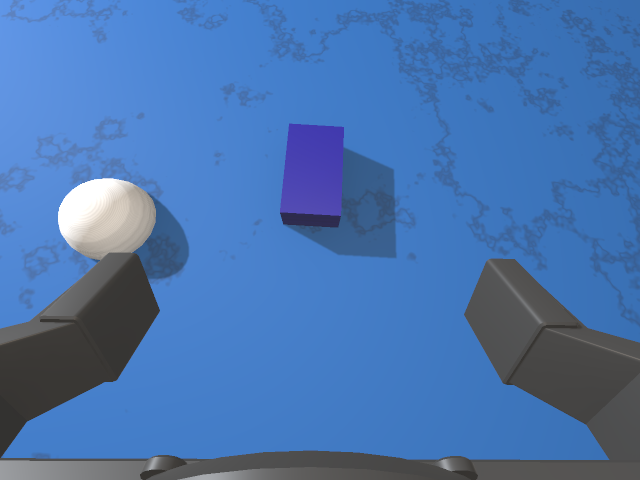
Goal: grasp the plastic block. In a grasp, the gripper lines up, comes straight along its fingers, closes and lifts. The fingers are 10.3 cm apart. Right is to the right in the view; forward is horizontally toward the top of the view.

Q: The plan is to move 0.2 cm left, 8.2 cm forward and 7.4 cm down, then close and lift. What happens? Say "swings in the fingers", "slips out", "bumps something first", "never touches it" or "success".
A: success
